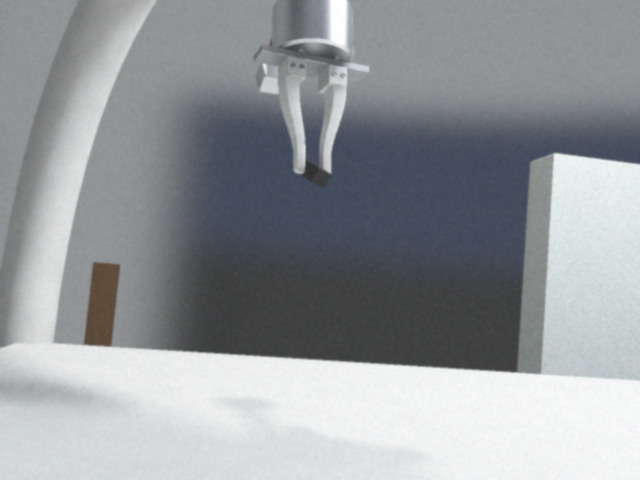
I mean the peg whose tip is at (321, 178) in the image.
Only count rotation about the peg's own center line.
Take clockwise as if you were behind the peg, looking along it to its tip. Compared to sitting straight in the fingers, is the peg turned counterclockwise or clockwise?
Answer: Counterclockwise

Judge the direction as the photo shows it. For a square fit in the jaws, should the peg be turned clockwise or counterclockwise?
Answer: Counterclockwise
